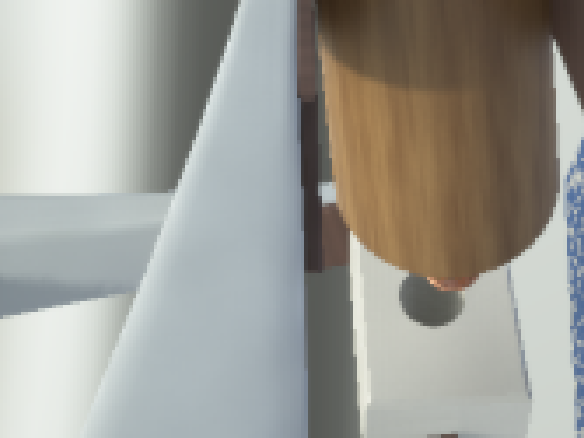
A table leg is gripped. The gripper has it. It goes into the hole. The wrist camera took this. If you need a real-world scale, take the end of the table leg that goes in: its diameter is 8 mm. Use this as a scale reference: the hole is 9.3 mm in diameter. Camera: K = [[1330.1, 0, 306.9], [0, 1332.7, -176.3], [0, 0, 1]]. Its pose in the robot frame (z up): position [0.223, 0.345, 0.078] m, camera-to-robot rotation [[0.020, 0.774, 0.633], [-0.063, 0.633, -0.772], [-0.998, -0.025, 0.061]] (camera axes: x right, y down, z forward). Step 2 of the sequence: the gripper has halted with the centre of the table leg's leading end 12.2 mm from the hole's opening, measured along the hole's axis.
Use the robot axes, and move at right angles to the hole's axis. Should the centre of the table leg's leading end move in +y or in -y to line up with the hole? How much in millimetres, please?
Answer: -y, 3 mm
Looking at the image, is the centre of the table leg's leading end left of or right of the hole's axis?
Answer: right
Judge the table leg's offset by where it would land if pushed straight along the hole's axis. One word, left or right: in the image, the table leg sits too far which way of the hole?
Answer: right
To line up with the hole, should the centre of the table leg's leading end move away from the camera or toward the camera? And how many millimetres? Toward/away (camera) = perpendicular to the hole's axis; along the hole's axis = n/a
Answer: away, 3 mm
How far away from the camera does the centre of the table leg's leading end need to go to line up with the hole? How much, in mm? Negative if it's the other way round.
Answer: 3
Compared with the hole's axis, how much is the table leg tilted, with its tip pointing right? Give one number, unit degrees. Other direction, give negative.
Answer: 4
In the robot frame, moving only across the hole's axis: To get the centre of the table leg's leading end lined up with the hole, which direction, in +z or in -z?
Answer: +z
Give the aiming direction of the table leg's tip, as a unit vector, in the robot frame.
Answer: [0.99, -0.06, -0.09]
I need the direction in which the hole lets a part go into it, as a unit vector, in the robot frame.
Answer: [1.00, 0.00, -0.01]
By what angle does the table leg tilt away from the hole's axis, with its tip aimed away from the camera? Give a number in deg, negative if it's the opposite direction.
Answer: 4
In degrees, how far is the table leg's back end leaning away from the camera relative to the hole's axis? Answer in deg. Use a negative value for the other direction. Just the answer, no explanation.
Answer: -4
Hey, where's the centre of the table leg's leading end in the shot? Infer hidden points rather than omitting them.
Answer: [452, 265]
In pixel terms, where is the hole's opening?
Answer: [431, 296]
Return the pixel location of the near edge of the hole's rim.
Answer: [429, 326]
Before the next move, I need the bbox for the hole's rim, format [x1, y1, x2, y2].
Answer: [398, 267, 465, 326]
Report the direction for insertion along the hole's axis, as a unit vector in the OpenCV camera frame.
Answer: [0.03, 0.77, 0.63]
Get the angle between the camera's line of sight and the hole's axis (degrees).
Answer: 31°
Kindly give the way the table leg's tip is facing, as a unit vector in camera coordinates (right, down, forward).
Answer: [0.11, 0.73, 0.67]
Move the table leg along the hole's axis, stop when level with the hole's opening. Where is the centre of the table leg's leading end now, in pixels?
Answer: [448, 315]
